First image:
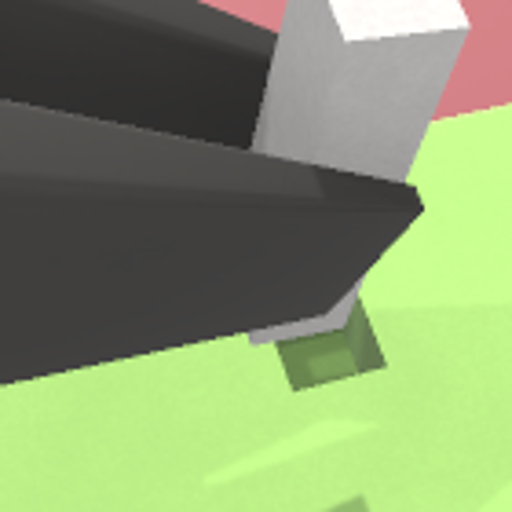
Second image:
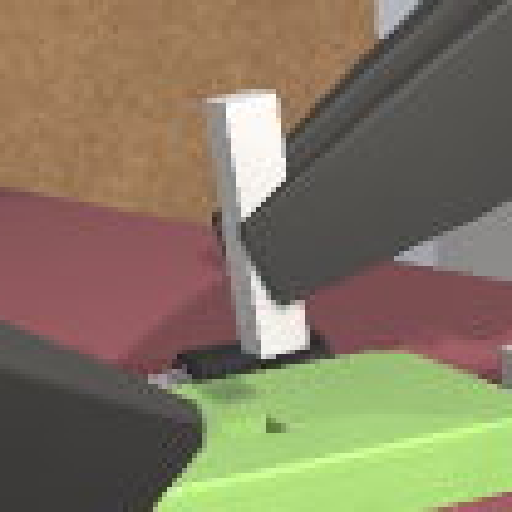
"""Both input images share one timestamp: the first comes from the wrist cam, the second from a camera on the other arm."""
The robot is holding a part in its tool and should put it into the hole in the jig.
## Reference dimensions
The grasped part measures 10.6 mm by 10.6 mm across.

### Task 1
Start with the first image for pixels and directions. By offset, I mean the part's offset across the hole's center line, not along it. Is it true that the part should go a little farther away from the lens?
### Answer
Yes
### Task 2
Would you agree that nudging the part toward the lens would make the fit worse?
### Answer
Yes
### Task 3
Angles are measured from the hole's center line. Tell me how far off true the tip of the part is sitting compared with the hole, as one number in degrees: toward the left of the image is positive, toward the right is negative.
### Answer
5°
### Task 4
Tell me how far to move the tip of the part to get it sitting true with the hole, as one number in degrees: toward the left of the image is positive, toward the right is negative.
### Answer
-5°
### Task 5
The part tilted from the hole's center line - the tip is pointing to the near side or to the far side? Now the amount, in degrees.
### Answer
2° to the near side
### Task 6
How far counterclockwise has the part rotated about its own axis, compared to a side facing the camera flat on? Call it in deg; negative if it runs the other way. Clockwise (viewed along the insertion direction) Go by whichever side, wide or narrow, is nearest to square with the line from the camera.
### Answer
33
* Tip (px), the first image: [283, 295]
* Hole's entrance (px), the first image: [324, 336]
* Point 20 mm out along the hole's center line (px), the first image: [342, 249]
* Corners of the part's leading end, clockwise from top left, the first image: [223, 262], [313, 246], [343, 327], [251, 346]
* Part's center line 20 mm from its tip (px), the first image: [317, 190]
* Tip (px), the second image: [274, 347]
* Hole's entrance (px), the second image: [252, 428]
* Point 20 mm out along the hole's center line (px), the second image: [246, 331]
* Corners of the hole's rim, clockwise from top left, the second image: [214, 426], [265, 416], [290, 429], [238, 440]
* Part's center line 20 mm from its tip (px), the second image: [260, 249]
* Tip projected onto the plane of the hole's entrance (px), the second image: [278, 420]
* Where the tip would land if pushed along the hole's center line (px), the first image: [273, 359]
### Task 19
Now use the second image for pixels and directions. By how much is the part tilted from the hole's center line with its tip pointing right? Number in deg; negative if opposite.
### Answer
5
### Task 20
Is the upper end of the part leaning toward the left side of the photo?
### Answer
Yes
